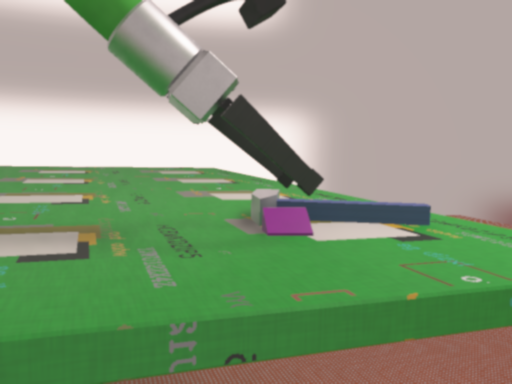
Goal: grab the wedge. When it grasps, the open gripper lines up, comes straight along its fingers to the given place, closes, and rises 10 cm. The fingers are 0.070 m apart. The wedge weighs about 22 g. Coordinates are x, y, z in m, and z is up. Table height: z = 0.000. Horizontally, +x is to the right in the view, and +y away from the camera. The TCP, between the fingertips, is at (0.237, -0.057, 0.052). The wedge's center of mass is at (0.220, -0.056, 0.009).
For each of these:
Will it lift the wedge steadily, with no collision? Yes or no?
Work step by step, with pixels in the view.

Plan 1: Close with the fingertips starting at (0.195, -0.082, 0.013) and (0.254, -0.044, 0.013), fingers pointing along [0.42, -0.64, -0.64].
Open fingertips: (263, 223) and (316, 219)
Their height above the table: 0.013 m
Way in: clear.
The fingers overlap it by 0.030 m from their tips.
Width at the pads: 0.054 m
Once gripped, the pads press on it about 10° from head-on.
Weight: about 22 g
Center of mass: (286, 223)
The pads can hold that.
Answer: Yes
